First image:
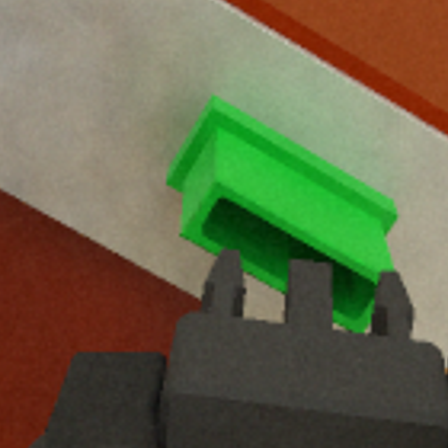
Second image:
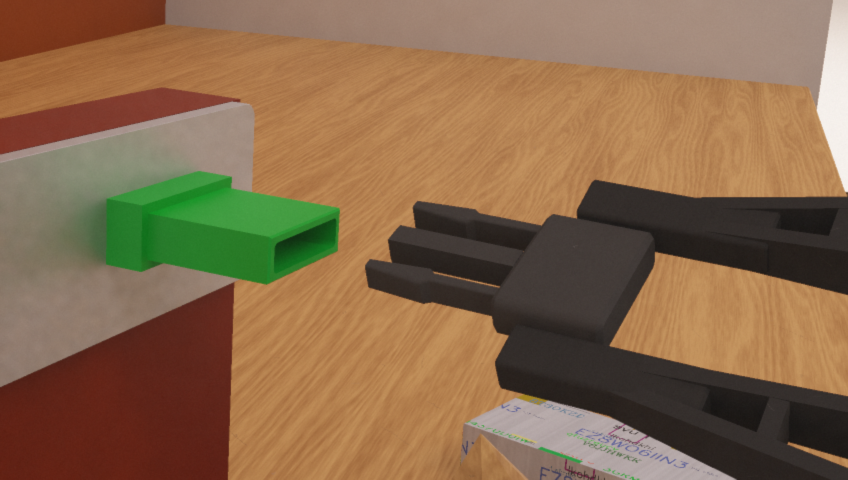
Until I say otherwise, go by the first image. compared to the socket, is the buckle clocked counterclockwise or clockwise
counterclockwise

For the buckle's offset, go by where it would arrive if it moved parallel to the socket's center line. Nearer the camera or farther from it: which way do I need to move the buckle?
Farther from it.

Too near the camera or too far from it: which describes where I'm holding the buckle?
Too near the camera.

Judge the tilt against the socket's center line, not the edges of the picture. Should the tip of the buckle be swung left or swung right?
It should be swung left.

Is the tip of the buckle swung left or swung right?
It's swung right.

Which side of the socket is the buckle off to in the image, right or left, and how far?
Right, 1.8 mm

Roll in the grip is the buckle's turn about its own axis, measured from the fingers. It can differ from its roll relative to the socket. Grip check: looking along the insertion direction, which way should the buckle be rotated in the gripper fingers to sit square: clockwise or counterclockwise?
Counterclockwise

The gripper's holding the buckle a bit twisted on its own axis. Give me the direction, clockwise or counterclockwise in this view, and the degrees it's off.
Clockwise, 8°
